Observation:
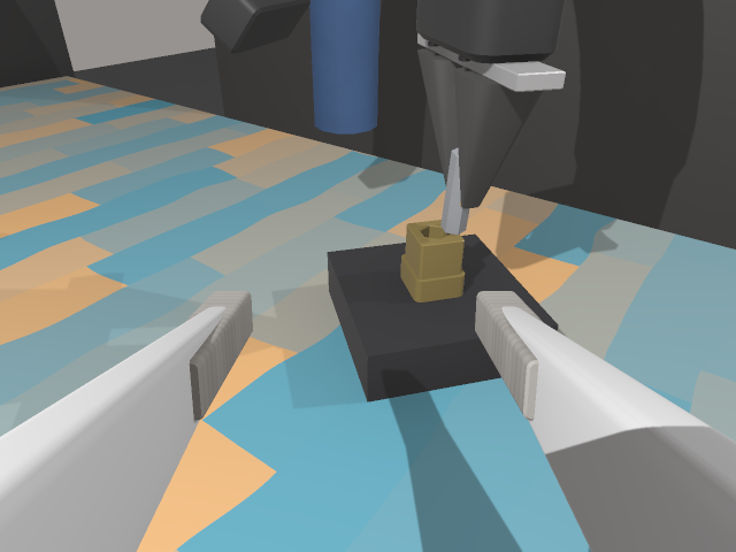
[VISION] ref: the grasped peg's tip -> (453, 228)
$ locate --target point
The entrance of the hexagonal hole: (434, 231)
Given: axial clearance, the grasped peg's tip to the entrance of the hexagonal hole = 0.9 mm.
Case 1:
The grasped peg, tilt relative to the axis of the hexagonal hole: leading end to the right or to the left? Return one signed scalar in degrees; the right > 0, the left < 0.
-3
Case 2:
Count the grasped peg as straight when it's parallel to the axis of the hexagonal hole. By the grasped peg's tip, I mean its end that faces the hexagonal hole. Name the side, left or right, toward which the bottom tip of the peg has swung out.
left
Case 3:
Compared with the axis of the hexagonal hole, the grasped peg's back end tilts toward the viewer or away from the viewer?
toward
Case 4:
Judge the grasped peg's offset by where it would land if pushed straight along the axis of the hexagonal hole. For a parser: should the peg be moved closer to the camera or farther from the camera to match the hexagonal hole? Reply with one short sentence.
It should be moved closer to the camera.
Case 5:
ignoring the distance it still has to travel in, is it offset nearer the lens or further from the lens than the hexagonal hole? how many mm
further from the lens, 3.7 mm
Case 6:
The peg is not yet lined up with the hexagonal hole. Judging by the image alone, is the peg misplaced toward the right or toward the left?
Toward the right
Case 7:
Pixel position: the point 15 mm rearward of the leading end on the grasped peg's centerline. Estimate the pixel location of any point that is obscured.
(457, 201)
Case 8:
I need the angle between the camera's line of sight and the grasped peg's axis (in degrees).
57
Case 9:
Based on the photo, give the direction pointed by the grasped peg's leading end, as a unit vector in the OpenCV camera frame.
[-0.03, 0.79, 0.61]
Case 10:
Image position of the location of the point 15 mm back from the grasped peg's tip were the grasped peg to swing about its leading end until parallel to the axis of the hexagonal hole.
(455, 200)
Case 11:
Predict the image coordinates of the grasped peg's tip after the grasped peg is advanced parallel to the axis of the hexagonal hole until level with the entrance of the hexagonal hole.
(453, 229)
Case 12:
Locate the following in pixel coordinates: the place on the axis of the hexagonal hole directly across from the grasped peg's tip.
(435, 230)
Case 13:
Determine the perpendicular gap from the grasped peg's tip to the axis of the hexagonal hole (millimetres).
9.6
